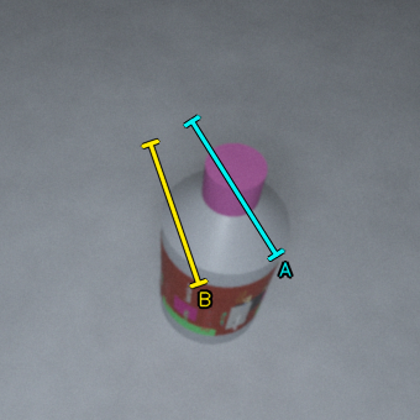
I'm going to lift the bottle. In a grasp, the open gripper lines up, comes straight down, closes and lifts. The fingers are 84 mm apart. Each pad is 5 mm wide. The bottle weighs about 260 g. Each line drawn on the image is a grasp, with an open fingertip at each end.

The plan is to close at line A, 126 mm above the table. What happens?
It's held firmly, and lifts cleanly.
